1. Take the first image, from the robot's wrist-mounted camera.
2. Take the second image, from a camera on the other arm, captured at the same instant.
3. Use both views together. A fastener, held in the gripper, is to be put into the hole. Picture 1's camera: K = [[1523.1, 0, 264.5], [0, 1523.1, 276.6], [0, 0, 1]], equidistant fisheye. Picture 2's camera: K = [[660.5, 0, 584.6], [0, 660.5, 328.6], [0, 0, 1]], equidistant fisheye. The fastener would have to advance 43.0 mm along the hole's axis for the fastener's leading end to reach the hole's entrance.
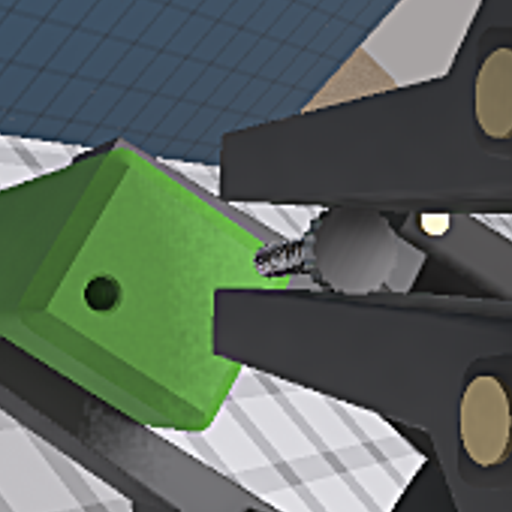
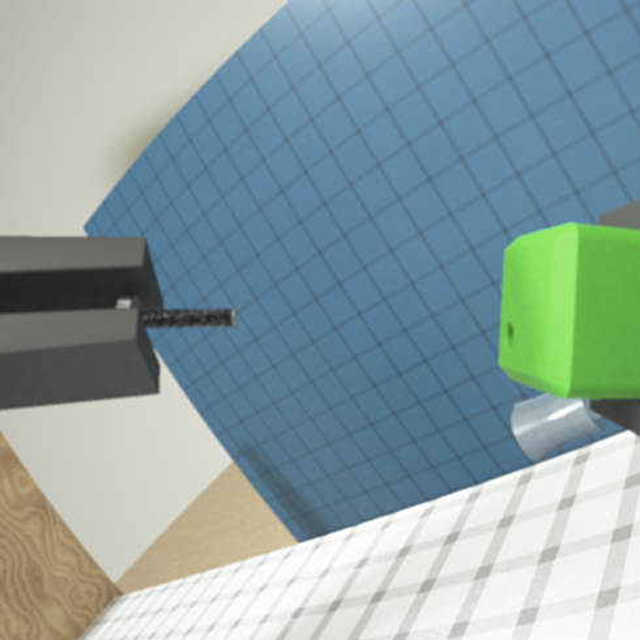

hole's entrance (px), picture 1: [102, 294]
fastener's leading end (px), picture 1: [268, 261]
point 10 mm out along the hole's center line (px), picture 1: [133, 291]
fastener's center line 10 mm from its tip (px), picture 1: [313, 255]
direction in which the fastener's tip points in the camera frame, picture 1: [-0.35, 0.04, 0.93]
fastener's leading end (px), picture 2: [235, 317]
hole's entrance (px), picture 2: [508, 336]
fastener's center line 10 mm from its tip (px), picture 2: [173, 318]
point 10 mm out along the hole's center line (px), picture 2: [447, 334]
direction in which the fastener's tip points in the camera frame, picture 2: [0.94, -0.01, 0.34]
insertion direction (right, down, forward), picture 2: [0.91, 0.04, 0.41]
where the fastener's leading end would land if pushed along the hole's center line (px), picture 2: [507, 328]
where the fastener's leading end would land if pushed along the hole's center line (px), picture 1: [102, 281]

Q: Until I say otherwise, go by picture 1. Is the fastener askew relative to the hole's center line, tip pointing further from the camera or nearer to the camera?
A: further

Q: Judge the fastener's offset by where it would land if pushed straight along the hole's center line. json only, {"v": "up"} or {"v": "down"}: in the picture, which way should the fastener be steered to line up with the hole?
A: {"v": "down"}

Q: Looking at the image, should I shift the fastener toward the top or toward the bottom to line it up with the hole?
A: Shift it toward the bottom of the image.

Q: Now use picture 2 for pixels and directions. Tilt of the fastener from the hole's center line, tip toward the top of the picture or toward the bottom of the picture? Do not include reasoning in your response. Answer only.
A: up

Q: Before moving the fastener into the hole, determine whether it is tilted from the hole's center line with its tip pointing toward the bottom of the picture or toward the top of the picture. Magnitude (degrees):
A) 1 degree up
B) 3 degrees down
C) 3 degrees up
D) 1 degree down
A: C
